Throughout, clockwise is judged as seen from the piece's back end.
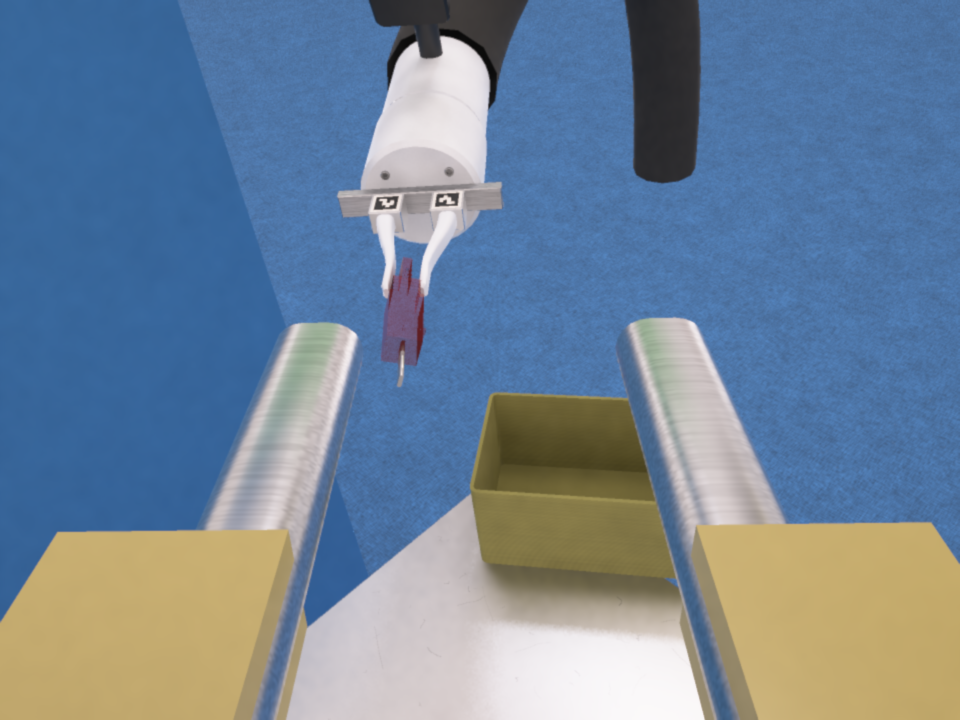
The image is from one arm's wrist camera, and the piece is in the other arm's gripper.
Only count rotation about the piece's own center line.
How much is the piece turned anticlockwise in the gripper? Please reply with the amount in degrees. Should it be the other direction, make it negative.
20
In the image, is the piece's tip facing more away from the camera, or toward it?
toward
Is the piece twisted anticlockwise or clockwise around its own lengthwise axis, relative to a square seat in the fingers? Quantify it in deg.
anticlockwise, 20°
